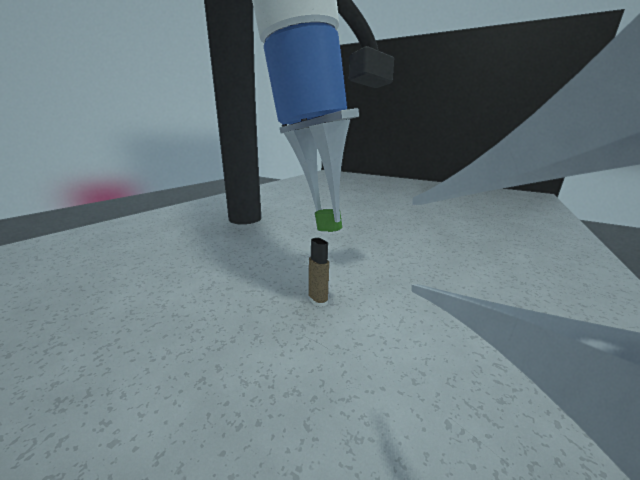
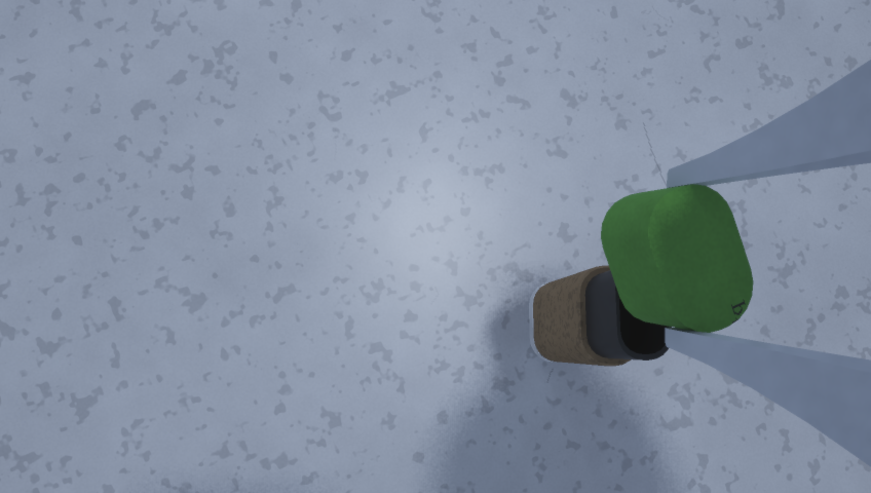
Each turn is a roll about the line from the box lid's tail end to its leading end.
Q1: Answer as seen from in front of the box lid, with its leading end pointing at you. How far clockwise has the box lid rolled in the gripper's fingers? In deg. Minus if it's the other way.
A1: 21.5
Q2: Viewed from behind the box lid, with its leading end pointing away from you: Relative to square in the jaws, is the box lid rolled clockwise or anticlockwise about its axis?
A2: anticlockwise
